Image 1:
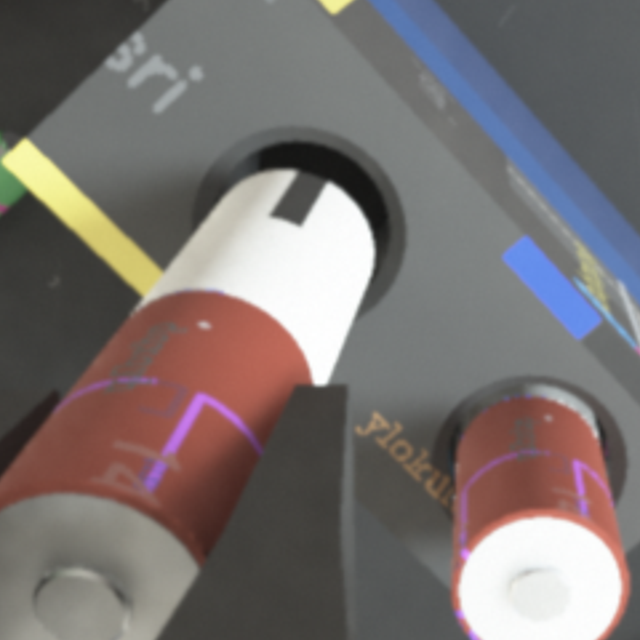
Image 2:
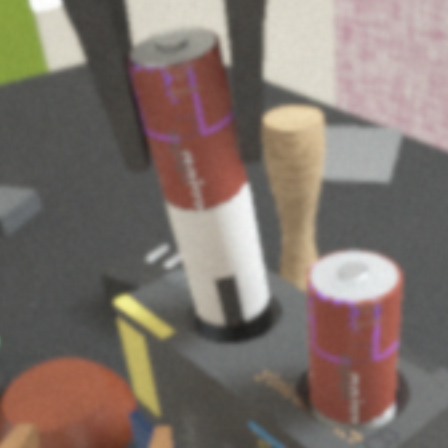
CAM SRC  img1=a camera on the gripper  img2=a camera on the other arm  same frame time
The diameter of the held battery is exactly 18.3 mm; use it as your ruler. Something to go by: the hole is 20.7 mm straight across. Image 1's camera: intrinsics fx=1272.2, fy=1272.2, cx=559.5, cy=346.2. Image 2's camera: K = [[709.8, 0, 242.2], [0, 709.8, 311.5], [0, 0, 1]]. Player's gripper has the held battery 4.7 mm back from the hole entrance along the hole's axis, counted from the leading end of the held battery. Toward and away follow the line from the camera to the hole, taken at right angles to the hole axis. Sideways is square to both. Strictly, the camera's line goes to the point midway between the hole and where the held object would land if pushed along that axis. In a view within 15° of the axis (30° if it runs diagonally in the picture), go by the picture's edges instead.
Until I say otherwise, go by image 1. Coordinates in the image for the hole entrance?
[299, 232]
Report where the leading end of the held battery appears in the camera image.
[292, 247]
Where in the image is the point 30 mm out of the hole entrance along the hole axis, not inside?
[257, 311]
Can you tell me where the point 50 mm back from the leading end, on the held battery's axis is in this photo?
[156, 481]
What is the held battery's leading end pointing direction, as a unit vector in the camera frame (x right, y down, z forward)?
[0.02, -0.43, 0.90]
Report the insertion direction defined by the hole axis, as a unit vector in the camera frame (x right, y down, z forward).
[-0.06, -0.33, 0.94]
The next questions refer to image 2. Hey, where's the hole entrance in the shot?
[234, 313]
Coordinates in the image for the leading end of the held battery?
[231, 300]
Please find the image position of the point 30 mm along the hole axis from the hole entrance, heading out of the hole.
[222, 209]
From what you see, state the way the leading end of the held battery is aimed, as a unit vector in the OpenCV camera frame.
[0.16, 0.73, 0.67]
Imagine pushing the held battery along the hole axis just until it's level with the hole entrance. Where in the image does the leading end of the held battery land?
[233, 315]
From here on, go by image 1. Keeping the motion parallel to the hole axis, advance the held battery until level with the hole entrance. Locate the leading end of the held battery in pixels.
[297, 237]
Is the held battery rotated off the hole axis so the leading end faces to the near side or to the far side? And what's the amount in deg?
near side, 8°
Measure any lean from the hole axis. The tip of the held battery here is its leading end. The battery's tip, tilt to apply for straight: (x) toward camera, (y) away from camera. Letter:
y
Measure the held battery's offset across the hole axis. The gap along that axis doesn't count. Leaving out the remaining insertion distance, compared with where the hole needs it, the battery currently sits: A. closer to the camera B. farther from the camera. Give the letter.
B
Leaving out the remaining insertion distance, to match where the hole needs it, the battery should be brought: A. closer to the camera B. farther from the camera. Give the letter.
A
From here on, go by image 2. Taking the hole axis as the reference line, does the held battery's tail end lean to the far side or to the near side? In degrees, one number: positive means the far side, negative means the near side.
-6
